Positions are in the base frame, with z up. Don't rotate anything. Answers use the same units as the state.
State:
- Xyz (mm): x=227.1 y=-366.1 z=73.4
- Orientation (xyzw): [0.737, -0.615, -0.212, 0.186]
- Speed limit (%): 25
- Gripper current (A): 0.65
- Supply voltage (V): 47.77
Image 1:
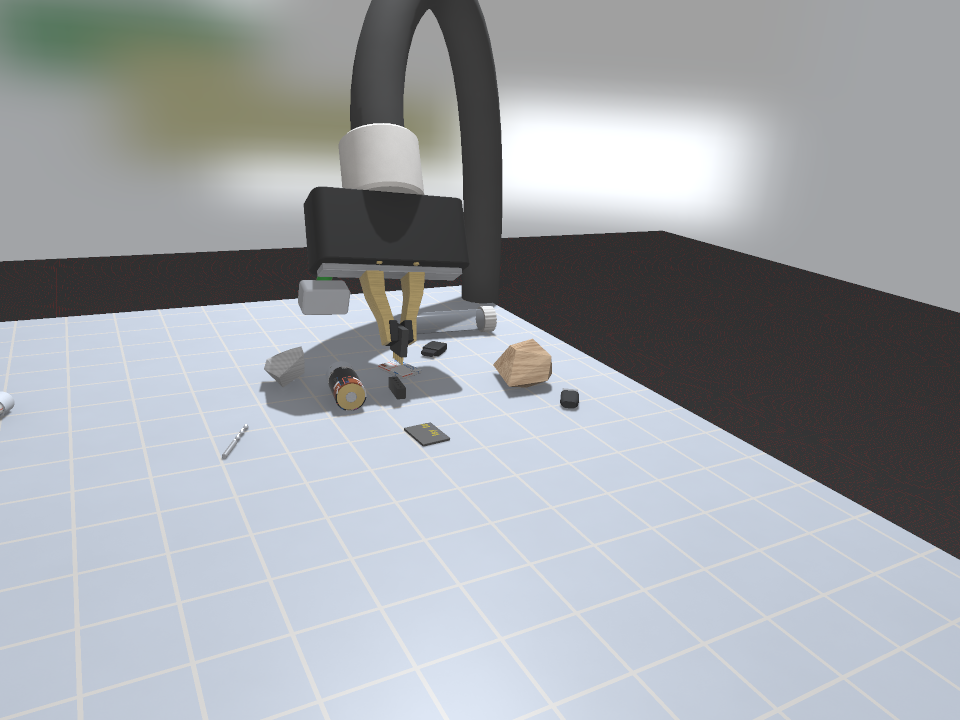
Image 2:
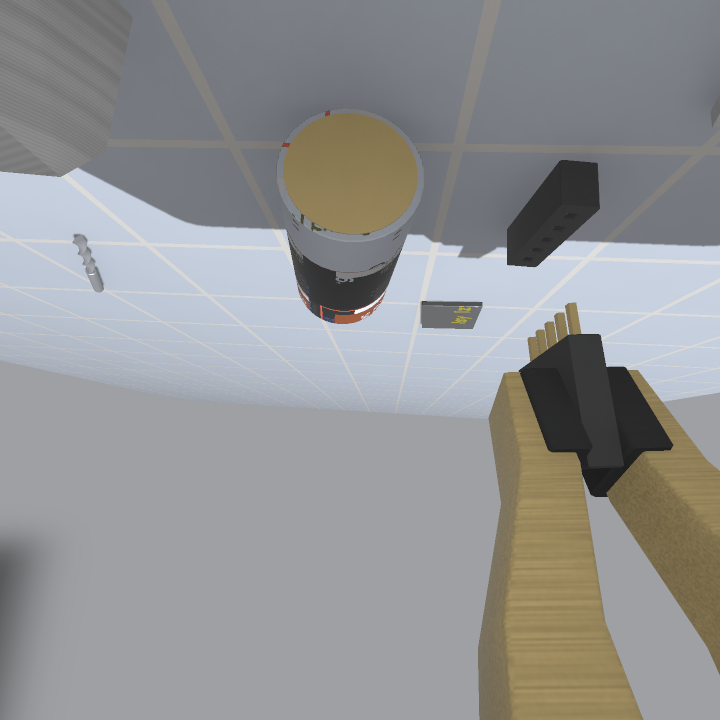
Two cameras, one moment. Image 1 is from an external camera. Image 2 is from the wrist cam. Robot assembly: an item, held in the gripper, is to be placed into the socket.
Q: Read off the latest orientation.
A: [0.737, -0.615, -0.212, 0.186]
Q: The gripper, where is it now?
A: x=227.1 y=-366.1 z=73.4
